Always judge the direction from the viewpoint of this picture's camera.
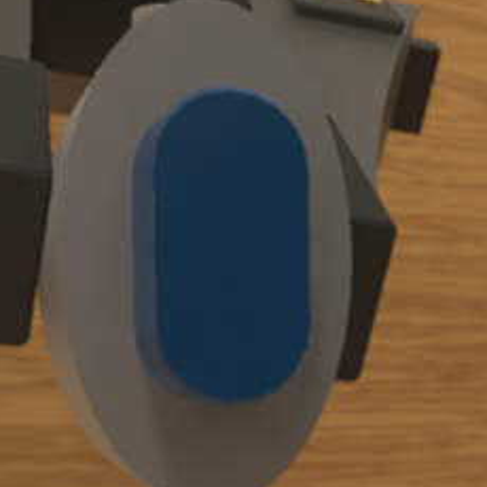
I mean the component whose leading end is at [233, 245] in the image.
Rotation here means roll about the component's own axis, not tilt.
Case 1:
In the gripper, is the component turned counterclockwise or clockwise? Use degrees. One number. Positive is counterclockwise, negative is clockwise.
7.1
